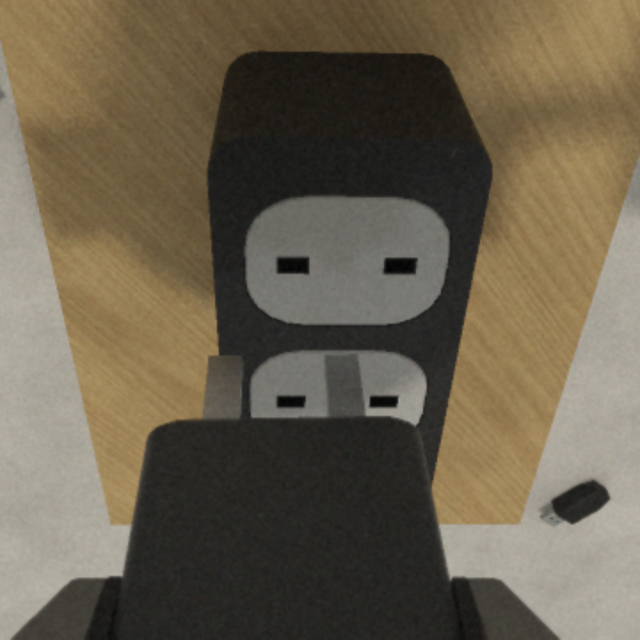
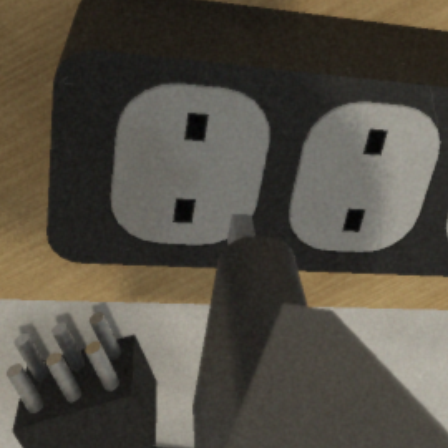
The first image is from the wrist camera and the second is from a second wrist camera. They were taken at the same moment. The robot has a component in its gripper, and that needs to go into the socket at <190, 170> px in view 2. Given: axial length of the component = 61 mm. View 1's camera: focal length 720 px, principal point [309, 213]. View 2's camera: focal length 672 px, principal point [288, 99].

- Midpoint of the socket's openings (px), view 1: [346, 266]
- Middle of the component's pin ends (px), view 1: [283, 360]
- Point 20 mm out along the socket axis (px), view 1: [353, 334]
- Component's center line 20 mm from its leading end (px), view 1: [284, 447]
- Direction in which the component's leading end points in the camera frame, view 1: [-0.04, -0.56, 0.82]
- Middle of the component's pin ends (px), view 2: [231, 268]
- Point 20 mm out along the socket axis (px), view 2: [193, 225]
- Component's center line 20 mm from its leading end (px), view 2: [241, 339]
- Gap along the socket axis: 17.2 mm
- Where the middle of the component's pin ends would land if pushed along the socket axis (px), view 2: [224, 219]
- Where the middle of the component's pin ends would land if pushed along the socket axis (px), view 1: [284, 301]
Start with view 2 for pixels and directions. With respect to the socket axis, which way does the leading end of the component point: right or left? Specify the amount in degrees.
0 degrees
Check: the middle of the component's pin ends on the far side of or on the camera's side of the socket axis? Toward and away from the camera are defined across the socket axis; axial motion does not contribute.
Far side
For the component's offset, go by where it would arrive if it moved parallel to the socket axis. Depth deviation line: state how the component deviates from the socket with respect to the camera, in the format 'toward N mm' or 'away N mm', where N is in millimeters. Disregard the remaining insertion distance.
away 14.5 mm
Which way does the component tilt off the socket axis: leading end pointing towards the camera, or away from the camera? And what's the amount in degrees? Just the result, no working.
1 degree away
